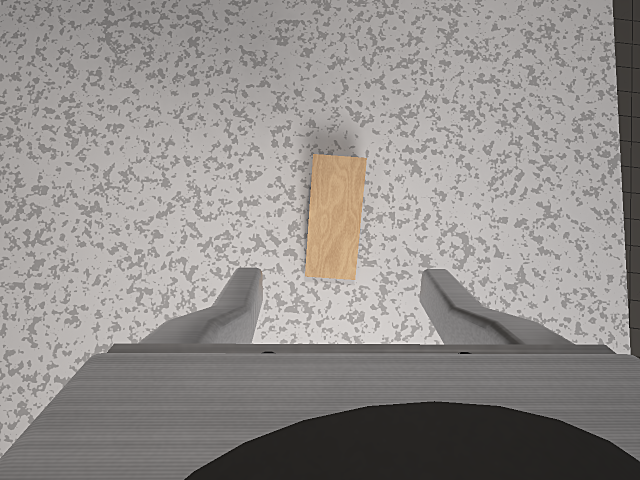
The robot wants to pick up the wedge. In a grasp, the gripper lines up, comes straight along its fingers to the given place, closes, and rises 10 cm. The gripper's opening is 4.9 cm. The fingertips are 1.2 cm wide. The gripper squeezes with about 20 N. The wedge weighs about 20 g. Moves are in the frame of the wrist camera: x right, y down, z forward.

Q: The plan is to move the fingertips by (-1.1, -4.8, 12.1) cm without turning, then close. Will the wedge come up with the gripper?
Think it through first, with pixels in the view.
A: Open fingertips: (272, 184) and (352, 185)
Their height above the table: 1.2 cm
Way in: a finger hits the wedge at (362, 199).
Answer: No.

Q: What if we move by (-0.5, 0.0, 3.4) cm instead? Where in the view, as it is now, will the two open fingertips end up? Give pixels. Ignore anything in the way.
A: (261, 276) and (385, 277)

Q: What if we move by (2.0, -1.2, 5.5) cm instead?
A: (325, 244) and (434, 245)
